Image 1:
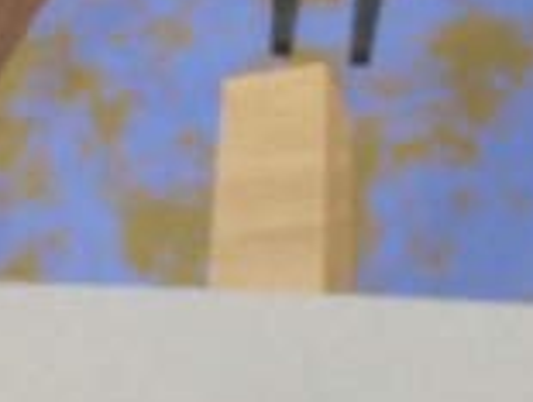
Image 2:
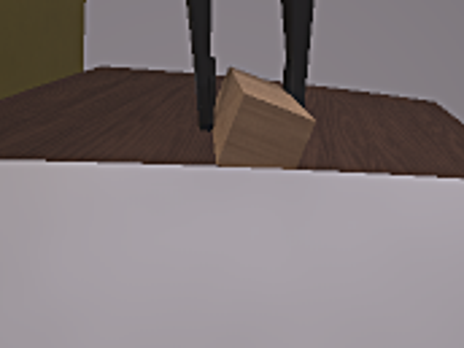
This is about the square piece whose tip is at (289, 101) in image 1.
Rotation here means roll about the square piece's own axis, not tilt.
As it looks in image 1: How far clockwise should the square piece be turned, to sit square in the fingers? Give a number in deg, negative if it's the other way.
18.2

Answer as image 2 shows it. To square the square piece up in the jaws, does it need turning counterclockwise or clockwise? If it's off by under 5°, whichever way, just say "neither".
counterclockwise

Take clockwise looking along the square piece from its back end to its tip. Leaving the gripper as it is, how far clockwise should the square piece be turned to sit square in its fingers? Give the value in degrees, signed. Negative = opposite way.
18.2

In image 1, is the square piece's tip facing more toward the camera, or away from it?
away

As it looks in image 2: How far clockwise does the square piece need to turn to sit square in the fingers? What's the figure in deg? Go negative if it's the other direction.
-18.2

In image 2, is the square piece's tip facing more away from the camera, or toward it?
toward
